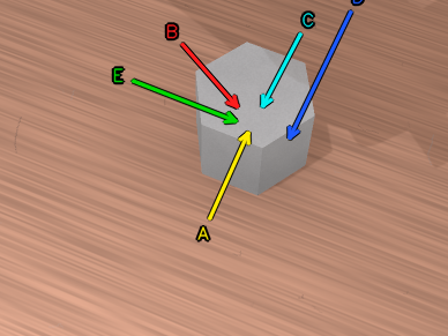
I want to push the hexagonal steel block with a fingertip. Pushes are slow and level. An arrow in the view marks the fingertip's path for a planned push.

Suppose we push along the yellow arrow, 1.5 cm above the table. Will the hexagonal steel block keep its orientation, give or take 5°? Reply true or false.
true

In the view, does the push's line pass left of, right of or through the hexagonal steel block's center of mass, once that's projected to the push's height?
Through it

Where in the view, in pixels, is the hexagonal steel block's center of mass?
(252, 119)

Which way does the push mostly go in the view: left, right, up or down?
up

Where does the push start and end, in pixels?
From (209, 218) to (248, 133)
